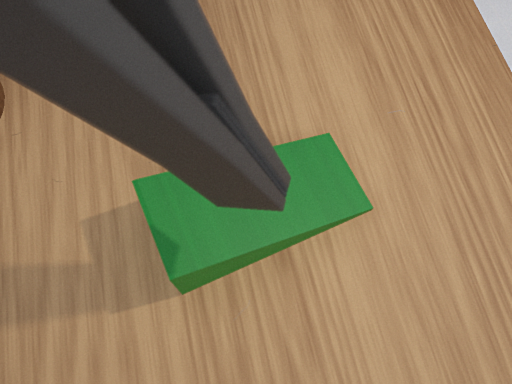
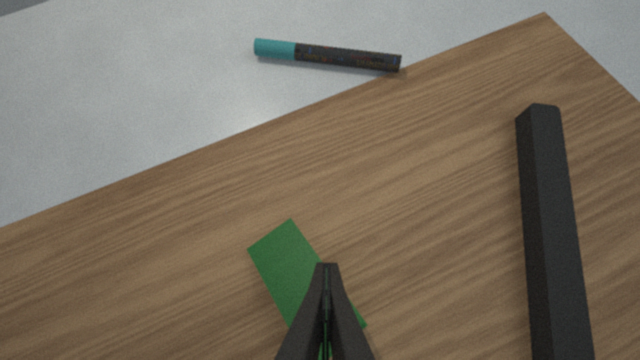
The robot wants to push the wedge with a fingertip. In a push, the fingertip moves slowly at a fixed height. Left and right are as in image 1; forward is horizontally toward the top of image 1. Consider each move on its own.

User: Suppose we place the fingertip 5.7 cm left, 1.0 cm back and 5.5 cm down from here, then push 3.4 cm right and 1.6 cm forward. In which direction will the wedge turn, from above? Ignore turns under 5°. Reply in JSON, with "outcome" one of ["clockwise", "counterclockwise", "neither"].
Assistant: {"outcome": "neither"}

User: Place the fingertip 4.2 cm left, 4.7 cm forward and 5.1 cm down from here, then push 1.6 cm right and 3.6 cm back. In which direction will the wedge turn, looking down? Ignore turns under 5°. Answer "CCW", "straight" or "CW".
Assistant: CCW

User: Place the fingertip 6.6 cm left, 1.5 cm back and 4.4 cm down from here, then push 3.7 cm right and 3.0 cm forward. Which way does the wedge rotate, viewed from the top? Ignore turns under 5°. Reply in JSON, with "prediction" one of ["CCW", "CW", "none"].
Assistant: {"prediction": "CW"}

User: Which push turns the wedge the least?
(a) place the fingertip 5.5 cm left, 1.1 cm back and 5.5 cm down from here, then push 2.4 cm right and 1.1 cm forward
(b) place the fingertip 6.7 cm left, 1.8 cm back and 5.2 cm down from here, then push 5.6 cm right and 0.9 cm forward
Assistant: (a)

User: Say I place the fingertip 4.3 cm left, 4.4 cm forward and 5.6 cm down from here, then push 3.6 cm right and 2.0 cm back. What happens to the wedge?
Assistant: It slides, and turns clockwise by about 25° (seen from above).

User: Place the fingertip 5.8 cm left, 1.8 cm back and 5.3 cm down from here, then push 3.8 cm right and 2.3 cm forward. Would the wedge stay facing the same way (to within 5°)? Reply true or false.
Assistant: true
